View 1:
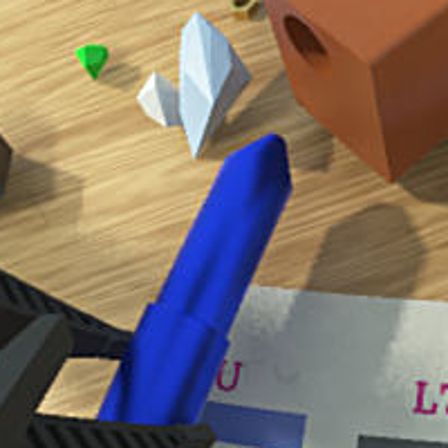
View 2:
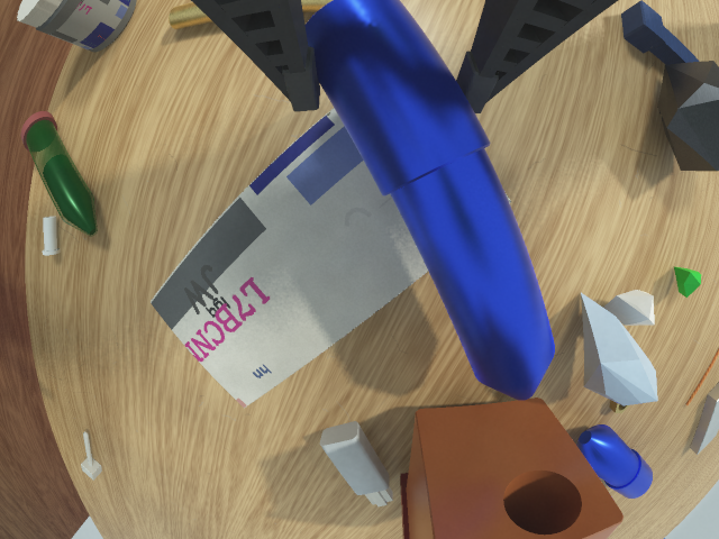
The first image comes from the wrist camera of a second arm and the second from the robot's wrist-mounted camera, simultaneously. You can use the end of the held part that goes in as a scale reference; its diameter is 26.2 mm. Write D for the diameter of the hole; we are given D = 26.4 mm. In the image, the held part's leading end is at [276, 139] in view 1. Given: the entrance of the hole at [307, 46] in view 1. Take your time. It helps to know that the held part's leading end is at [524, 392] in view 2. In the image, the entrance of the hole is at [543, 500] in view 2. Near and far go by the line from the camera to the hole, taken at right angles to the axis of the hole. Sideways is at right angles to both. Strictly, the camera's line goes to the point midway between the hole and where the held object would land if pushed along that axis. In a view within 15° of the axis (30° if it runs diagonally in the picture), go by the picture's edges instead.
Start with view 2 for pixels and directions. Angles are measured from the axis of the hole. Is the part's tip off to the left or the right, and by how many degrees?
The right, 20°
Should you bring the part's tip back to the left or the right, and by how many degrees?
The left, 20°
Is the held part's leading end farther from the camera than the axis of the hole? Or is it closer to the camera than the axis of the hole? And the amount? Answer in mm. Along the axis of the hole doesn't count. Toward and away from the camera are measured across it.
19.8 mm farther
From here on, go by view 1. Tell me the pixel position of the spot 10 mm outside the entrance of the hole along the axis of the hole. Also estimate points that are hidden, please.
[285, 63]
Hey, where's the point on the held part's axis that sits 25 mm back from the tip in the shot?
[247, 198]
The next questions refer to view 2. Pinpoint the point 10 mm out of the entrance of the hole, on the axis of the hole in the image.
[555, 480]
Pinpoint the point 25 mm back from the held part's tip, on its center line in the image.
[505, 332]
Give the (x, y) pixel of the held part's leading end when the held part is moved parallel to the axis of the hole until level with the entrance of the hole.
[508, 444]
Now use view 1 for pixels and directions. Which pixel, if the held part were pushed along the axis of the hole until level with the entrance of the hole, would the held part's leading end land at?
[326, 99]
